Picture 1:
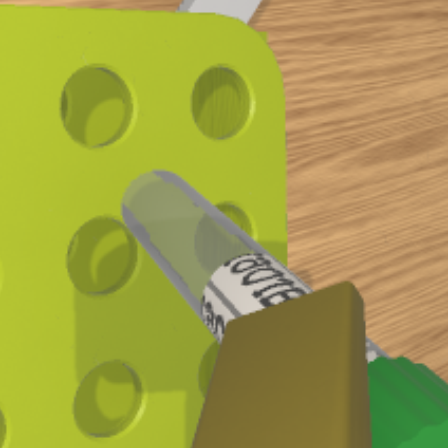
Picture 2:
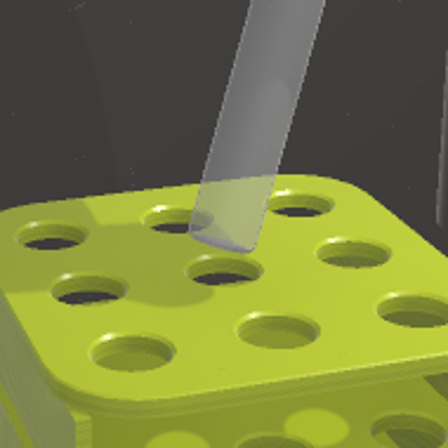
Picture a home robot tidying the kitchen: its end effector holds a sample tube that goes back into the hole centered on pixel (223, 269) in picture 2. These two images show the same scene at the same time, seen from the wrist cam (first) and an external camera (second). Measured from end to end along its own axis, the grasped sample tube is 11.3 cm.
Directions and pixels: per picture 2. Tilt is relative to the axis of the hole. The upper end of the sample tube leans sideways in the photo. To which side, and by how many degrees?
Right, 15°

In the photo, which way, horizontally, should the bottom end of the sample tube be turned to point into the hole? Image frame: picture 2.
Right

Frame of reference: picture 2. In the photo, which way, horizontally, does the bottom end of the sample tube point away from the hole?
Left

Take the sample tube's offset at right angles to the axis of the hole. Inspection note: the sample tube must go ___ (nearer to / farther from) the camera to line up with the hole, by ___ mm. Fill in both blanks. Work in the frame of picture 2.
Farther from, 12.4 mm

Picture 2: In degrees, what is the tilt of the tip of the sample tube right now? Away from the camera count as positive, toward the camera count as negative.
-14°

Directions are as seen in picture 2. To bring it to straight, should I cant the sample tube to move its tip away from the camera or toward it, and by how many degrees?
Tip away from the camera, 14°
